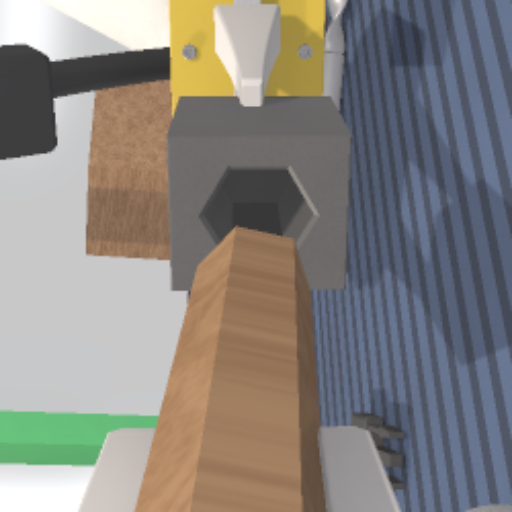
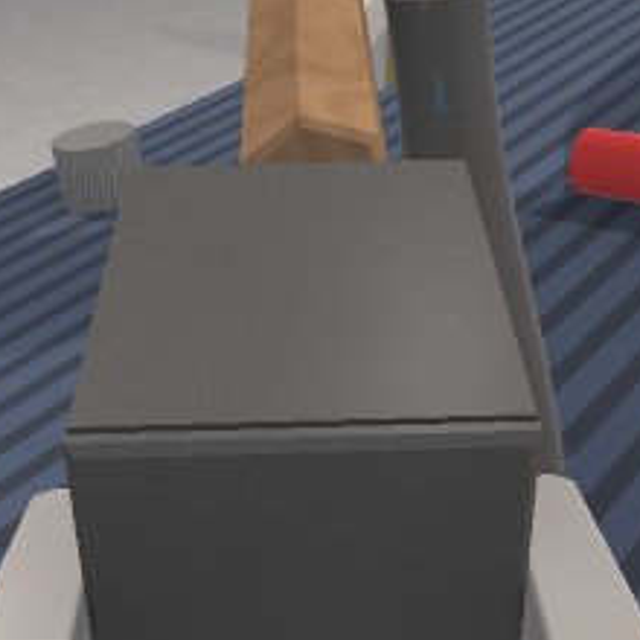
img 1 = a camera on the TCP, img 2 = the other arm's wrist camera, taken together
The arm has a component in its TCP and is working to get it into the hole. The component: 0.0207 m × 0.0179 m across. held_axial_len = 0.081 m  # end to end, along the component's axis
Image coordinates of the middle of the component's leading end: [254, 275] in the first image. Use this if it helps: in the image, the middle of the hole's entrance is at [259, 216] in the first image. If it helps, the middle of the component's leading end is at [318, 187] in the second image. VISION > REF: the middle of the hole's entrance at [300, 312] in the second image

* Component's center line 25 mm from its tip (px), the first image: [248, 341]

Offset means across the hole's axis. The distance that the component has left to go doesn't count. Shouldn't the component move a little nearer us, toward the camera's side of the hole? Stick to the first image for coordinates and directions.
Yes

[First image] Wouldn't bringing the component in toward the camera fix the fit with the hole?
Yes

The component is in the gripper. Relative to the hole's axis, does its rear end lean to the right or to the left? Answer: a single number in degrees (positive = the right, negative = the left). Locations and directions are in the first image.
-3

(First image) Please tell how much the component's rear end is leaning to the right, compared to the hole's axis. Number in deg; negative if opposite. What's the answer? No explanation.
-3
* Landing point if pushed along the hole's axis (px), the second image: [324, 300]
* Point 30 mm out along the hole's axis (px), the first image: [263, 272]
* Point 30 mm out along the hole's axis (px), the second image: [297, 180]
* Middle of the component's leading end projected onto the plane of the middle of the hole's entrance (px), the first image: [251, 227]
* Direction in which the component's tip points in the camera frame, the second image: [0.04, 0.53, -0.85]
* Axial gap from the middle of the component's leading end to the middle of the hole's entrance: 25.4 mm
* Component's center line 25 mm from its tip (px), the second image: [313, 95]

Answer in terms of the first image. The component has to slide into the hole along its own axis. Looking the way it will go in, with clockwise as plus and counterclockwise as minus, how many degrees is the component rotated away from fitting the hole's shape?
+12°

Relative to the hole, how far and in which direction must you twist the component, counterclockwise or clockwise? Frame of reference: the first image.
Twist it 12° counterclockwise.

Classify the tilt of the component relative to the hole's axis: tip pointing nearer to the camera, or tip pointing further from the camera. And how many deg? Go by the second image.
3° further

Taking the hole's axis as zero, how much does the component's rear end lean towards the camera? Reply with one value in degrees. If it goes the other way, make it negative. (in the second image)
3
